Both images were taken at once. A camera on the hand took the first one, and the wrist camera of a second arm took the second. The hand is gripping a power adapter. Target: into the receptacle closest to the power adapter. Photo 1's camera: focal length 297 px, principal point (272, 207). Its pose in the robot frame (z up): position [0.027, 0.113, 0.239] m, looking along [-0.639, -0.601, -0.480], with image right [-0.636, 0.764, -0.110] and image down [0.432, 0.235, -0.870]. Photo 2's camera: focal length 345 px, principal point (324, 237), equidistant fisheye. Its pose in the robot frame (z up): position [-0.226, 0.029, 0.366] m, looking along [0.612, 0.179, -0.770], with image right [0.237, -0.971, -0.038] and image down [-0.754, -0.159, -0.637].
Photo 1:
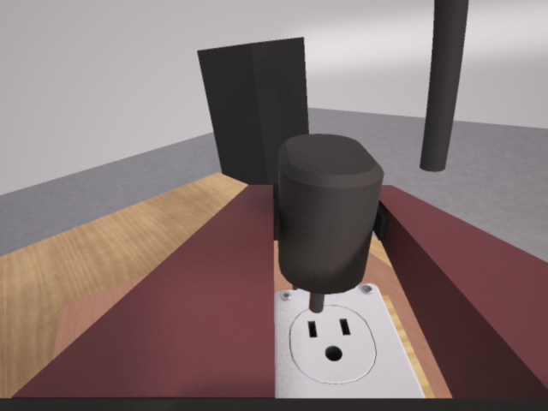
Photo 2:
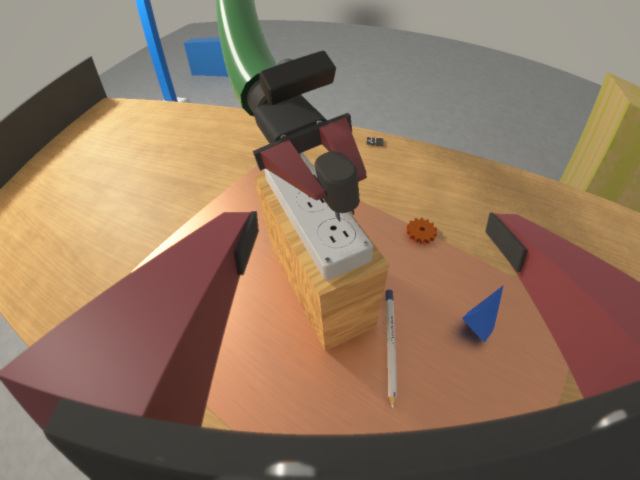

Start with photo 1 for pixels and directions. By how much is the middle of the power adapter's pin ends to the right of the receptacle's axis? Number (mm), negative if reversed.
-5
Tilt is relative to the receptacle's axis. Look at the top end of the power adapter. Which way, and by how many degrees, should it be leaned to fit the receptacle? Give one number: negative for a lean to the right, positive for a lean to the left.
+6°
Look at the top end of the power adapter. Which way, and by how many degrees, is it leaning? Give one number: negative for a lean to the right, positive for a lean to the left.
-6°
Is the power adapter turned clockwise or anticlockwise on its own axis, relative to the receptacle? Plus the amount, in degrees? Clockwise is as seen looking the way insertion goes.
0 degrees
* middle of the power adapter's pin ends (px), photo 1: (313, 295)
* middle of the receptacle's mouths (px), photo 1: (330, 339)
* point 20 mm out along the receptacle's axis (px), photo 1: (329, 301)
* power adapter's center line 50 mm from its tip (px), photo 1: (326, 155)
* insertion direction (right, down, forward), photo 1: [0.11, 0.87, 0.48]
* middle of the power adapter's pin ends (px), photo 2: (342, 211)
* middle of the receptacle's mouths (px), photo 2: (336, 232)
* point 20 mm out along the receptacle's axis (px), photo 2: (336, 216)
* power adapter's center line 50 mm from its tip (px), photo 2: (335, 166)
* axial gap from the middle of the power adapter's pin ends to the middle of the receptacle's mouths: 23 mm
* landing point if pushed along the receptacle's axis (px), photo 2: (342, 230)
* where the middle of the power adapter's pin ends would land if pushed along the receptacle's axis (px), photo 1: (316, 339)
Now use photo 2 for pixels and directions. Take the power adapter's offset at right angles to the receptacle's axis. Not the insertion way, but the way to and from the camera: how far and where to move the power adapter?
2 mm closer to the camera
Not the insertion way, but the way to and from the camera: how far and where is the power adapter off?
2 mm too far from the camera
